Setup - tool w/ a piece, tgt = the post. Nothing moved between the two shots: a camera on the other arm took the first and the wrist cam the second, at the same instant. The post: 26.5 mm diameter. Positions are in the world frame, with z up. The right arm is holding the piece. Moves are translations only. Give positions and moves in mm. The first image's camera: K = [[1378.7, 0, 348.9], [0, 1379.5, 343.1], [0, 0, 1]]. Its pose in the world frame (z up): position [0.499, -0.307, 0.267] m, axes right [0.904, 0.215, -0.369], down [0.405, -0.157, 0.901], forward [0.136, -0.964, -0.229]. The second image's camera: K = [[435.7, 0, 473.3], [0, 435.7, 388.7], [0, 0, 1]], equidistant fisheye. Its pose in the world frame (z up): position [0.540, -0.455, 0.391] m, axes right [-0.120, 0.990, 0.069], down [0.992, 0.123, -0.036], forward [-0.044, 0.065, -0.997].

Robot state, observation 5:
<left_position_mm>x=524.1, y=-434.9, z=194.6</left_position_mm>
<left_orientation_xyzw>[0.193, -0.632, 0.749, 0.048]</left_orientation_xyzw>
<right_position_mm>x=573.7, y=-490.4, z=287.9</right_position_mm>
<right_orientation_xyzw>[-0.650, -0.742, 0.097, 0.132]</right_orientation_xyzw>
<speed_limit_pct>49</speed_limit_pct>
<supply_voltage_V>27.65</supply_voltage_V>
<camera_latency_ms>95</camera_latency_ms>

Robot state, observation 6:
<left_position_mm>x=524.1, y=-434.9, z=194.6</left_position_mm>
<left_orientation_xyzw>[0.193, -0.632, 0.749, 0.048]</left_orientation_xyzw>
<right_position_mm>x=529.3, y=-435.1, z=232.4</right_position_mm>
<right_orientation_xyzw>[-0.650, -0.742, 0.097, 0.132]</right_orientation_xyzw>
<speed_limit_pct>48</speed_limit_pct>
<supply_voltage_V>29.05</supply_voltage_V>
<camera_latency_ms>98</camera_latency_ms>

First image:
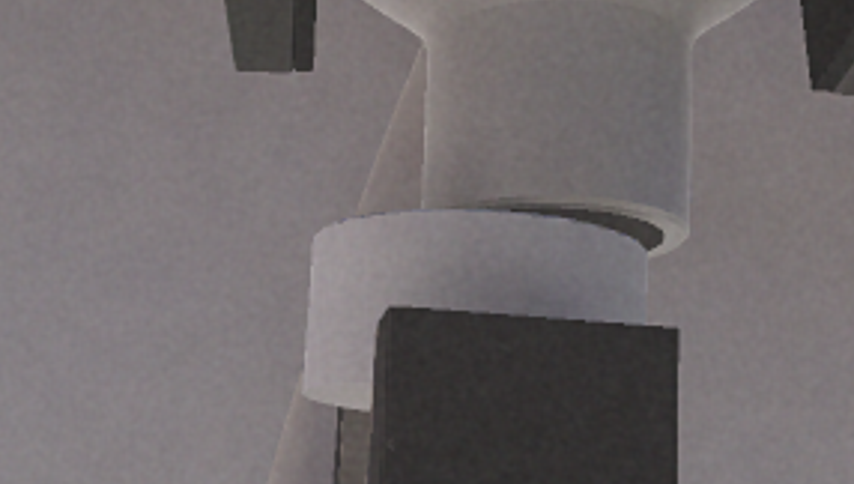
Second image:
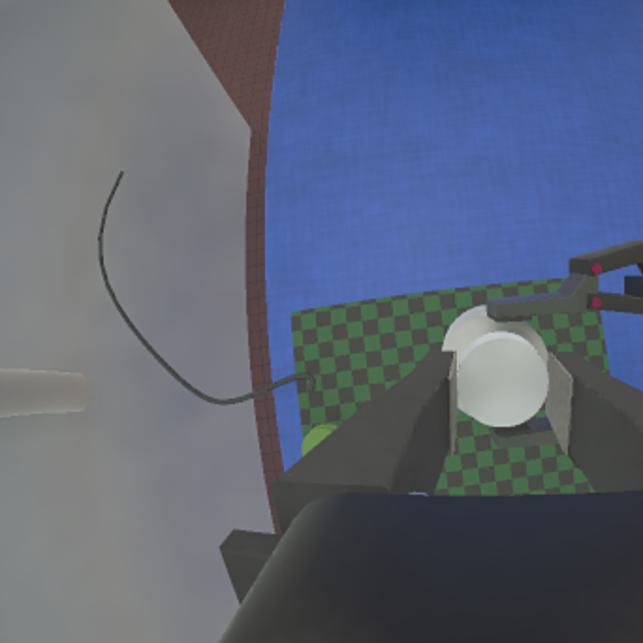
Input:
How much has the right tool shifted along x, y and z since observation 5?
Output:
x=-44.4, y=55.3, z=-55.5
